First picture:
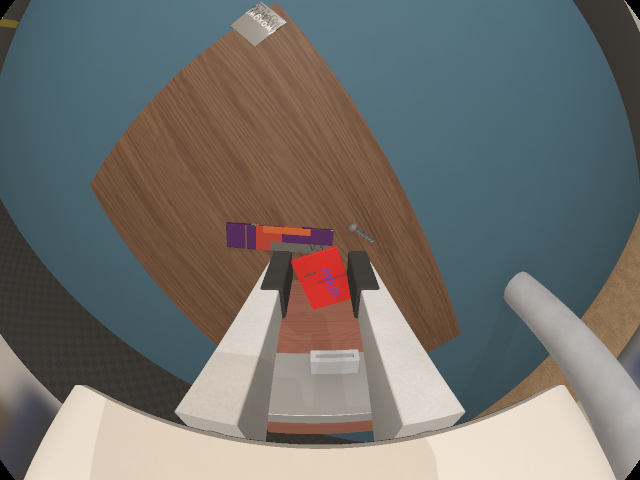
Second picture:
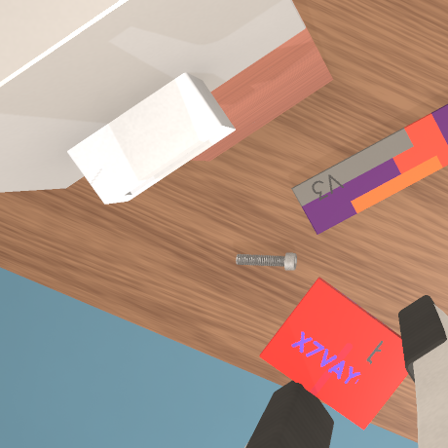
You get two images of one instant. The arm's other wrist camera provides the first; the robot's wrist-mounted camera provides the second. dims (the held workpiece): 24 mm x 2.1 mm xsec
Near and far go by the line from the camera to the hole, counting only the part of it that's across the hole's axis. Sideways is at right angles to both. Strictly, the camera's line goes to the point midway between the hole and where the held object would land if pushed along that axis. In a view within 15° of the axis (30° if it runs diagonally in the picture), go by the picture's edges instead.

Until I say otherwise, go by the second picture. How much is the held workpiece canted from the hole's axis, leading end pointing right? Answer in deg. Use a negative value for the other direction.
-19
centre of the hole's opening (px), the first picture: (334, 355)
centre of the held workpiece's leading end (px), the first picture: (333, 302)
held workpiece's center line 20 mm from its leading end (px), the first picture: (321, 273)
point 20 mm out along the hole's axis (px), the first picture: (336, 335)
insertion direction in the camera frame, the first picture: [0.00, 0.93, 0.38]
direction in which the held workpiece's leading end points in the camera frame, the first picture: [0.34, 0.87, 0.35]
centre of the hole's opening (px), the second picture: (172, 165)
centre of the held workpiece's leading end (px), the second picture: (289, 316)
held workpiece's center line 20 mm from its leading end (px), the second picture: (354, 363)
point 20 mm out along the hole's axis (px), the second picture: (222, 236)
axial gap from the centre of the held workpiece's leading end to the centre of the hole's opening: 45 mm
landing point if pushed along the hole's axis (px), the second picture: (180, 160)
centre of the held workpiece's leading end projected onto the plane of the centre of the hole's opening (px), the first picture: (331, 355)
